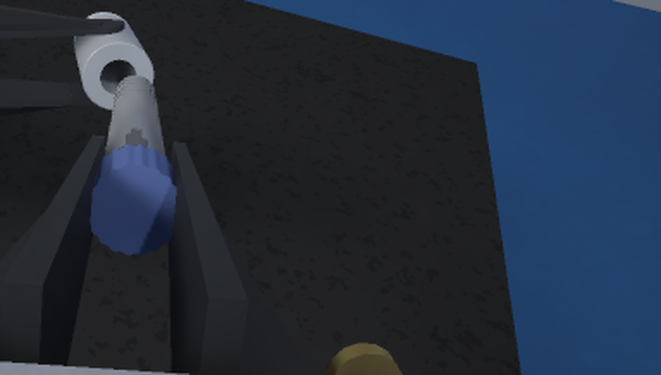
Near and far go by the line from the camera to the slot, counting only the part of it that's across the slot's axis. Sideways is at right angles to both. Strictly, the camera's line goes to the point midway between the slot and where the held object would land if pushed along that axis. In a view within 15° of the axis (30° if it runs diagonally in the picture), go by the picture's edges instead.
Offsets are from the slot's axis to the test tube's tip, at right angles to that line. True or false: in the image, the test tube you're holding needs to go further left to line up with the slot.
True
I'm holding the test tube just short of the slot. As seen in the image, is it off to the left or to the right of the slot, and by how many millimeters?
To the right, 3 mm
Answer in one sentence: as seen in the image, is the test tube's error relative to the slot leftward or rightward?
Its error is rightward.
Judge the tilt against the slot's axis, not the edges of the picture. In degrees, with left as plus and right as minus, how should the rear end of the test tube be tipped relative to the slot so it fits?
-5°
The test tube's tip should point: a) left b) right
a
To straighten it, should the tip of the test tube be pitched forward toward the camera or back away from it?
The tip should be pitched forward toward the camera.
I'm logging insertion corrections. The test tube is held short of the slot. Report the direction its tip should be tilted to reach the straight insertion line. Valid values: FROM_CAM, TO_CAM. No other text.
TO_CAM
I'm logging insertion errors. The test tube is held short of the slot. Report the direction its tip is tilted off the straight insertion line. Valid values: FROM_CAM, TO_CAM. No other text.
FROM_CAM
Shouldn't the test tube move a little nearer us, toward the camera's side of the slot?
No
